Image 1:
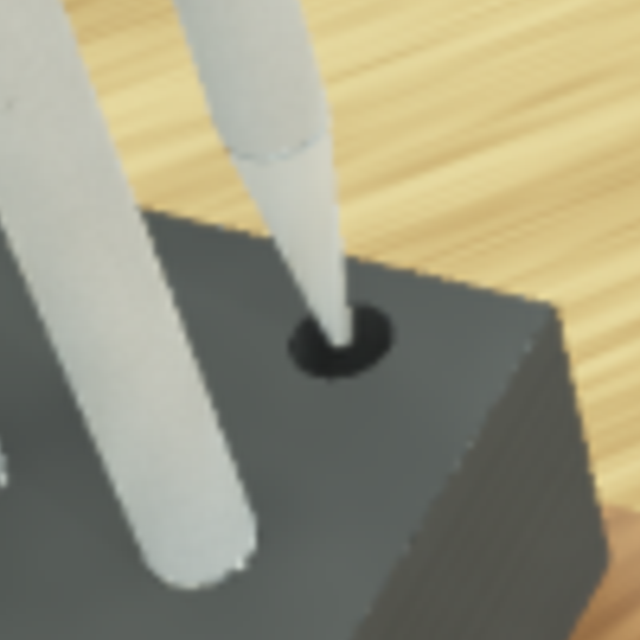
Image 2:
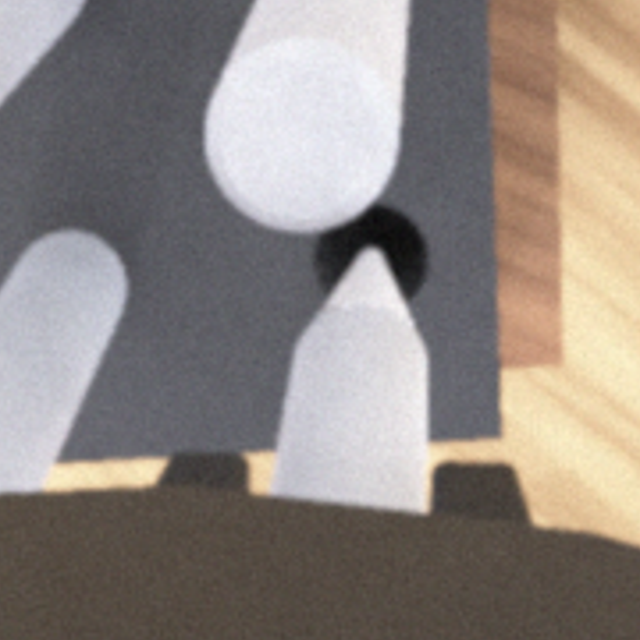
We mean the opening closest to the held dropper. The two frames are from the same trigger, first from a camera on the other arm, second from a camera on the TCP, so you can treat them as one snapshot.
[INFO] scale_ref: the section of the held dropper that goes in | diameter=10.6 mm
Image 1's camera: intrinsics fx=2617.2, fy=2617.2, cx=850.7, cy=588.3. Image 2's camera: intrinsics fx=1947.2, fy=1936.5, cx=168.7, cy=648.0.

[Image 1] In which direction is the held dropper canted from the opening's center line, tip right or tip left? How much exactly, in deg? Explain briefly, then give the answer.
Tip at (340, 339)
30 mm back along its center line: (273, 120)
If it were straight, that would be at (273, 120)
The difference has a component of 0.0 px right
At about 10.54 px/mm, that's 0.0 / 10.54 = 0.0 mm
Its tail end leans asin(0.0 / 30) = 0° that way
Answer: 0°

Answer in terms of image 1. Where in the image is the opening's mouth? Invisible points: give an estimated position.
(341, 340)

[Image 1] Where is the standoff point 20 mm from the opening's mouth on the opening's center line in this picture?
(298, 199)

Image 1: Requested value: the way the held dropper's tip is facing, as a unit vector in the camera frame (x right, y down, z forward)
[0.06, 0.63, 0.78]

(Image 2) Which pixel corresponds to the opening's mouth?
(370, 260)

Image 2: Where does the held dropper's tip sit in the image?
(370, 259)

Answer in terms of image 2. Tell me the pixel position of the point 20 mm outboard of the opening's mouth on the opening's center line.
(364, 328)

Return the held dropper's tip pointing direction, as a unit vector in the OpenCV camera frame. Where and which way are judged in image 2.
[0.12, -0.47, 0.87]

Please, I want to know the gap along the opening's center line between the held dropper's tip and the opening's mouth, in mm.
0.2 mm

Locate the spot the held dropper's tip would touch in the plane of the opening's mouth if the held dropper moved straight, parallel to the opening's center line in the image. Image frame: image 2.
(370, 259)

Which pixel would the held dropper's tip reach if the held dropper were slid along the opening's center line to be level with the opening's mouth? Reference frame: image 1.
(340, 340)
